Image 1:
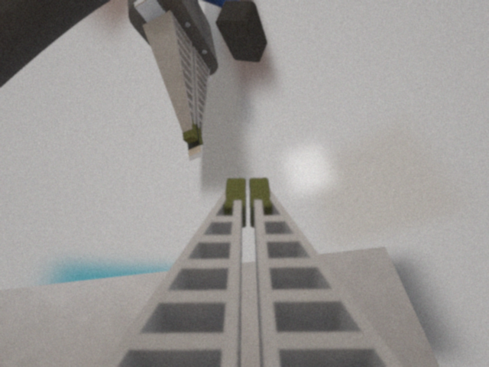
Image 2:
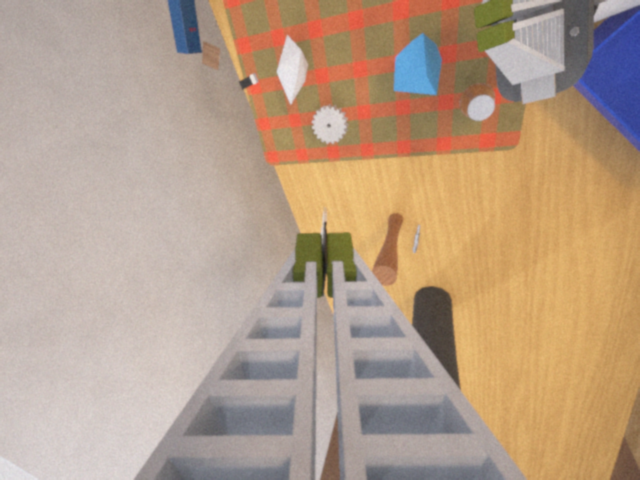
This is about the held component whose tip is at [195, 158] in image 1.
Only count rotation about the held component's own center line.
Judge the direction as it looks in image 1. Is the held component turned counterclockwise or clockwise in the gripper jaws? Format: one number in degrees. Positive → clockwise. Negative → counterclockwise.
-6
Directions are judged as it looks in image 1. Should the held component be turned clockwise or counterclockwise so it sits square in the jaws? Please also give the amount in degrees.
6° clockwise
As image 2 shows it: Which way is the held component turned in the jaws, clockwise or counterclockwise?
clockwise
